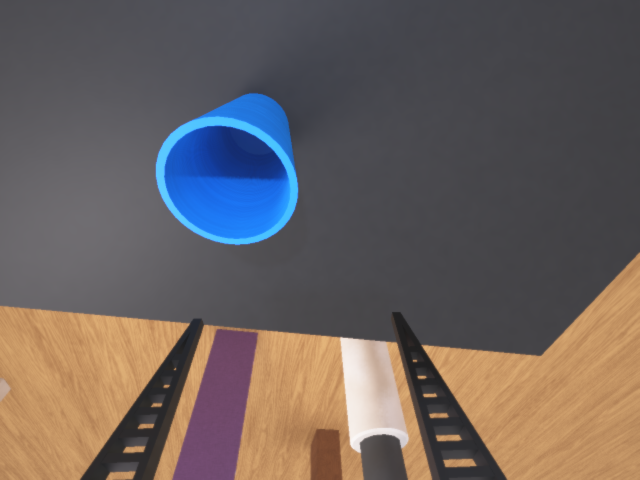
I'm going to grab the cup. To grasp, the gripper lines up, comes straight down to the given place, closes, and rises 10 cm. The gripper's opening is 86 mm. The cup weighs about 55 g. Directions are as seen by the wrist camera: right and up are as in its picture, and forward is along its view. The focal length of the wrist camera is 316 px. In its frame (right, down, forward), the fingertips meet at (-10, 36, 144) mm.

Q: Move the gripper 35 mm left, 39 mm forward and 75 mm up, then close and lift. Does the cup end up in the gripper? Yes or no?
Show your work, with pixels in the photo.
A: Open fingertips: (168, 174) and (316, 170)
Their height above the table: 60 mm
Way in: clear.
The fingers overlap it by 39 mm from their tips.
Width at the pads: 61 mm
Once gripped, the pads press on it about 10° from head-on.
Weight: about 55 g
Center of mass: (246, 150), 9 mm horizontally from the middle of where it's gripped
The pads can hold that.
Answer: Yes

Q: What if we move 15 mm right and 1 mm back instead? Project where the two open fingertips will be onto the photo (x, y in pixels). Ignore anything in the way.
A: (234, 322) and (423, 316)

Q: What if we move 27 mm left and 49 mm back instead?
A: (52, 363) and (338, 353)
